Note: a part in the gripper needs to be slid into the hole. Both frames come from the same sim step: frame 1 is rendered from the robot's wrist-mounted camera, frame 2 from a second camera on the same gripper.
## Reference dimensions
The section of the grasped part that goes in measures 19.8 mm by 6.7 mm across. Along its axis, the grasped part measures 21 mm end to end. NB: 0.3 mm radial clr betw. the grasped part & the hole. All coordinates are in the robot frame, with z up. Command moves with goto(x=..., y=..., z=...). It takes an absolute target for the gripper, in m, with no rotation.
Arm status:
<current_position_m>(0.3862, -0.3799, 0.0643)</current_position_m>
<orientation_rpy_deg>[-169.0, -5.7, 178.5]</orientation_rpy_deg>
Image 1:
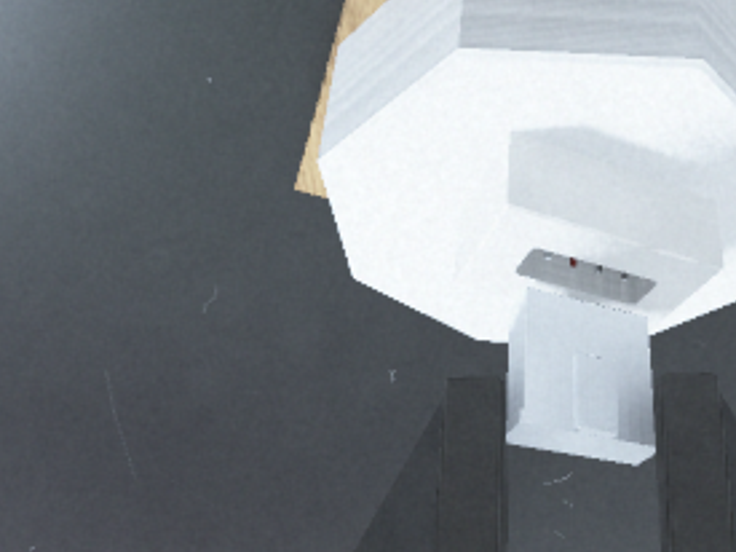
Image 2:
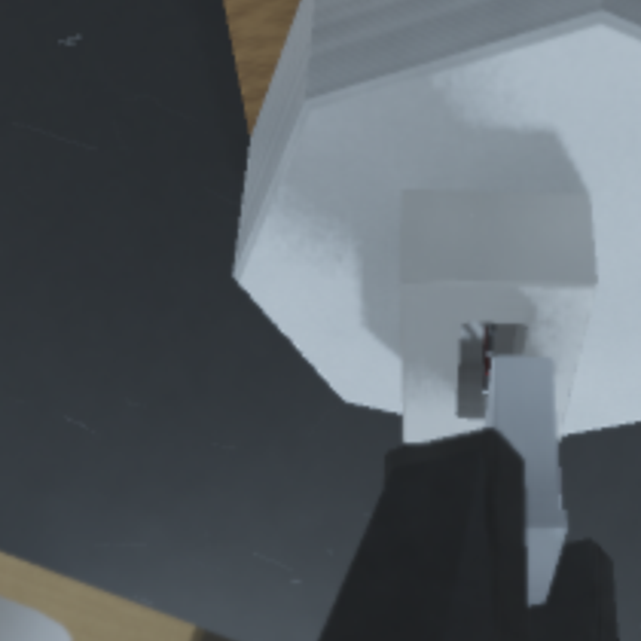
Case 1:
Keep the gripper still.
goto(x=0.3862, y=-0.3799, z=0.0643)
